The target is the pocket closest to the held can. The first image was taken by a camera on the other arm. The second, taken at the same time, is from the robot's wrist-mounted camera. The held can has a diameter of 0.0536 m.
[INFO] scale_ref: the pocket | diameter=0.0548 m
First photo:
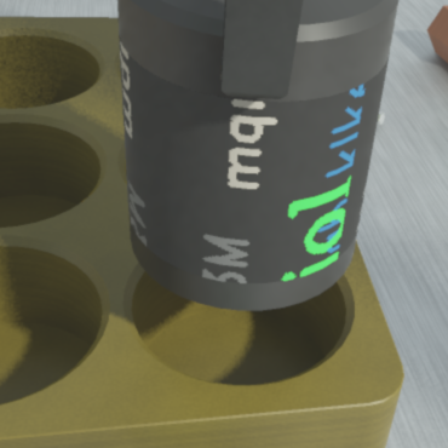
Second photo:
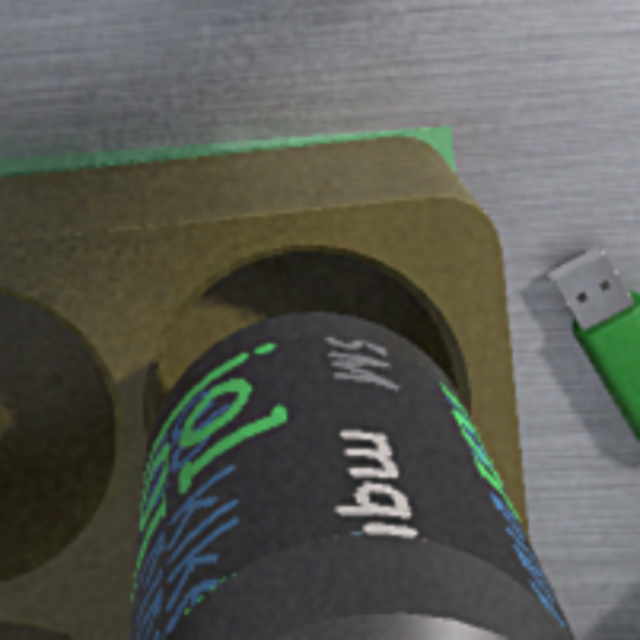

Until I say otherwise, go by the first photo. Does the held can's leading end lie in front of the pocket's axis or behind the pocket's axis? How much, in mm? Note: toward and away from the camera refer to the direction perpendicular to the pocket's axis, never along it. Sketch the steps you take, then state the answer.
The first photo: leading end at (243, 238), pocket at (240, 297)
The second photo: leading end at (310, 470), pocket at (307, 407)
Let g be the gap along the axis, d the offset away from the first photo's camera, and s the offset to the right in the first photo
s ≈ -0.2 mm
In the first photo it looks 14.1 mm out along the axis: 0.72 g + 0.69 d = 14.1
In the second photo it looks -1.4 mm across the axis (right is positive): -0.96 d + 0.26 s = -1.4
Solving: g = 18.2 mm, d = 1.4 mm
Final answer: 1.4 mm behind
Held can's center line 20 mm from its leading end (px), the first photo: (247, 170)
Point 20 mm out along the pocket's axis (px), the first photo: (244, 236)
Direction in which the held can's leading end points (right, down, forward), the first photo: [-0.10, 0.76, 0.65]
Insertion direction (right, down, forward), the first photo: [-0.10, 0.76, 0.65]
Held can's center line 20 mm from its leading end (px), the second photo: (326, 558)
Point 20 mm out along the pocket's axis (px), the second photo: (321, 477)
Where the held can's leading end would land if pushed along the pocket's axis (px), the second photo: (299, 407)
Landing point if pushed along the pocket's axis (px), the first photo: (240, 293)
